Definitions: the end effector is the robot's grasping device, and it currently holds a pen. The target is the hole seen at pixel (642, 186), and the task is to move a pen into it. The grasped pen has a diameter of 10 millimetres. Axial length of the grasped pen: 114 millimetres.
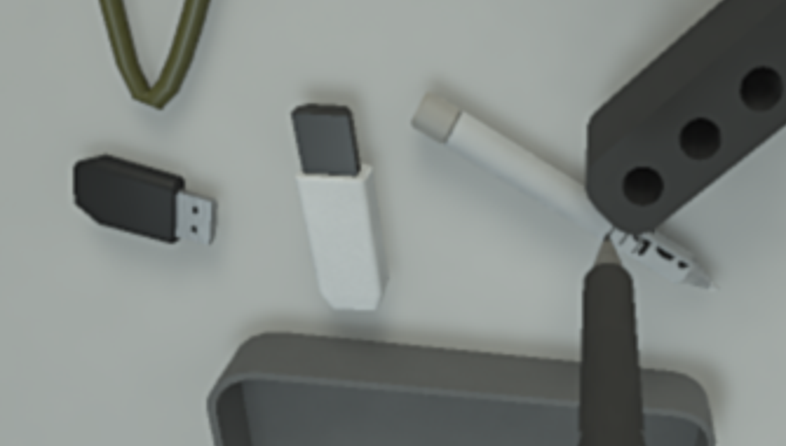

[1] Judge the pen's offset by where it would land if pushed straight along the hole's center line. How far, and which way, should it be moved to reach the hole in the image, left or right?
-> 9.1 mm right
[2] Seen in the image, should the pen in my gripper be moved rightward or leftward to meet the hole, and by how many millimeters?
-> Rightward, 9.1 mm
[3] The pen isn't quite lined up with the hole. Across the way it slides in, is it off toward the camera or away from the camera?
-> toward
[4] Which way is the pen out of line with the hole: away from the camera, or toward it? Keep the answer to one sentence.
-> It is out of line toward the camera.
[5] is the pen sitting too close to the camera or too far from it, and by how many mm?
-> too close to the camera, 1.0 mm
